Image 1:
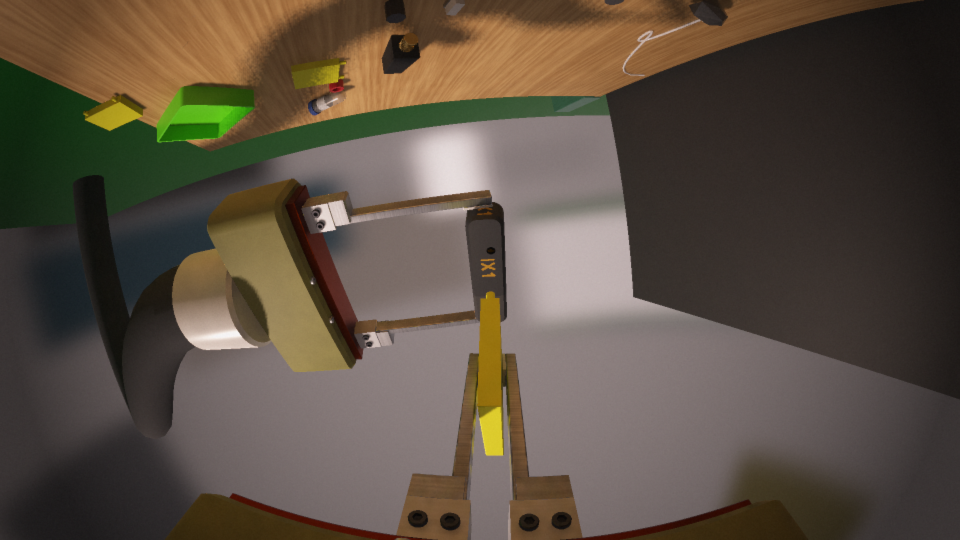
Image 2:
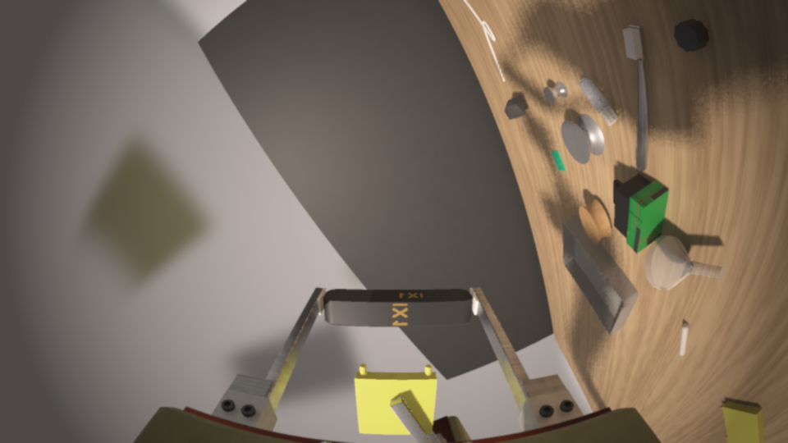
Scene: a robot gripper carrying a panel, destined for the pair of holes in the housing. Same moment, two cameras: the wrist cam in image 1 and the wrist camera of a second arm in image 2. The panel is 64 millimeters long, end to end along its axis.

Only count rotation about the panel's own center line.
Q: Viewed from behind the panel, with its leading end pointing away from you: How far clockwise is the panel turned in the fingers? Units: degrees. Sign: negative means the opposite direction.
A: -3
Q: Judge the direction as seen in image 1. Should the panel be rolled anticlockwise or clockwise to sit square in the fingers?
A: Clockwise
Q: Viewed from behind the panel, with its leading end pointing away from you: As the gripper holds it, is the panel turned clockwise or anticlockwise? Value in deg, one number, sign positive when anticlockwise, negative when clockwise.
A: +3
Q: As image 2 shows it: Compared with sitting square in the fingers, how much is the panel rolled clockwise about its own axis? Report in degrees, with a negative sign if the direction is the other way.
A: +3
